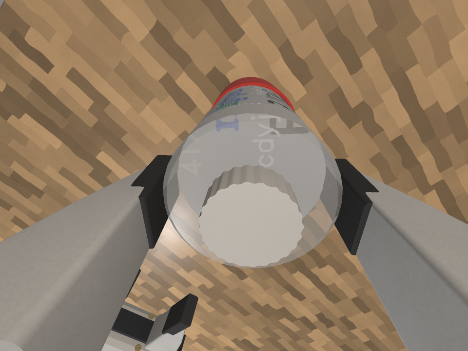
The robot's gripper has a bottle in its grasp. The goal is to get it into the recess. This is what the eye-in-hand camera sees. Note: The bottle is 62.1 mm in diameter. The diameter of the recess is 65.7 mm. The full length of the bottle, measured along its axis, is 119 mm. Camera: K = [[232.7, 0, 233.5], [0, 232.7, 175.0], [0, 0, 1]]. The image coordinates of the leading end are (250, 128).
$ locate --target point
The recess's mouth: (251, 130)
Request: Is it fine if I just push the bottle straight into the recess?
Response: Not yet. Shift the bottle 1.7 mm away from the viewer. Then guide it straight in.

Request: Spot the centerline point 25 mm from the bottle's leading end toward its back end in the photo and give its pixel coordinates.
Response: (250, 138)

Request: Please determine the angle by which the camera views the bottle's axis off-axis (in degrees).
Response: 14

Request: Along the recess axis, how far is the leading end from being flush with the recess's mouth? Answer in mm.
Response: Can't tell exactly at this size: about 0 to 6 mm. A closer look would settle it.

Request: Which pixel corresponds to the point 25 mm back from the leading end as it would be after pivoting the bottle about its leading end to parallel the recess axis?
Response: (251, 139)

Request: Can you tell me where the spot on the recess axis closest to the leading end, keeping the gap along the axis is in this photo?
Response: (251, 131)

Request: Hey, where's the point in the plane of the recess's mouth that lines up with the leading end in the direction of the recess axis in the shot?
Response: (250, 128)
